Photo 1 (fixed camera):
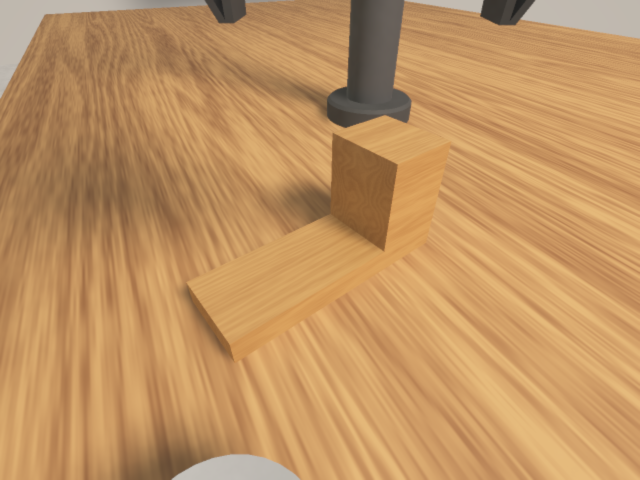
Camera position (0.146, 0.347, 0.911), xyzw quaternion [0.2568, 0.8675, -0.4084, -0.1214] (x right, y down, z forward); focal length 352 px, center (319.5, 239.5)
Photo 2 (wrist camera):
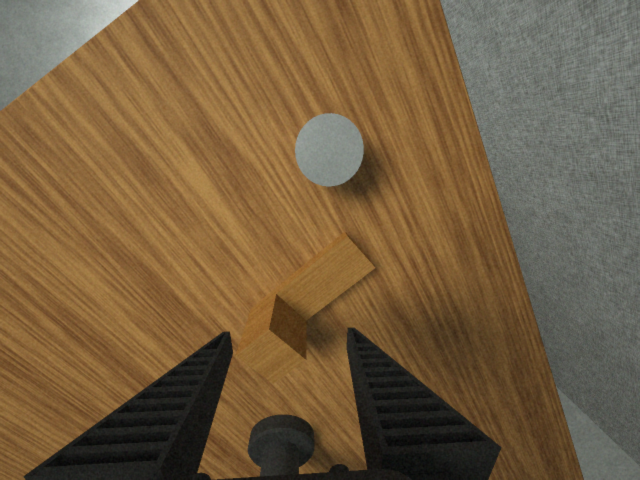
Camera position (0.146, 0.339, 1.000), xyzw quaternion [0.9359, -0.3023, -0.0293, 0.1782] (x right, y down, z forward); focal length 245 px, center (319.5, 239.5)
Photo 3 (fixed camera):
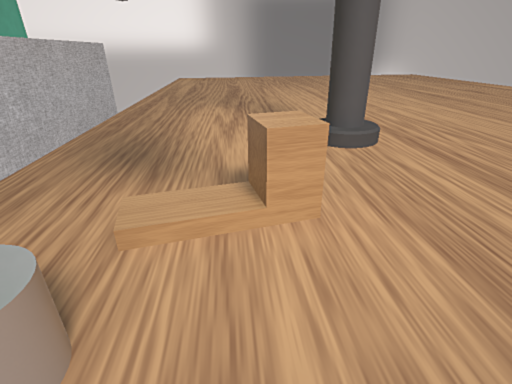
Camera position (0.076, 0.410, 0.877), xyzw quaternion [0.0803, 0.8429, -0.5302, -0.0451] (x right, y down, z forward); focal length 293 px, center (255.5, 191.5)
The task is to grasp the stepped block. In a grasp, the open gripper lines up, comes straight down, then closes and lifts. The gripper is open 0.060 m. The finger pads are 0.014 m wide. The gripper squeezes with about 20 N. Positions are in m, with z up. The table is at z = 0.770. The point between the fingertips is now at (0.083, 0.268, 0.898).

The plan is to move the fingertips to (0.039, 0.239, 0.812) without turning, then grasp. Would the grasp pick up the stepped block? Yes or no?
No

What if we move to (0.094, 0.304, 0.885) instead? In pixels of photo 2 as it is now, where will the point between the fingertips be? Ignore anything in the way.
(265, 269)

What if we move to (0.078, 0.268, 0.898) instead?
(281, 345)

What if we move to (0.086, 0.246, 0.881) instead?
(317, 341)
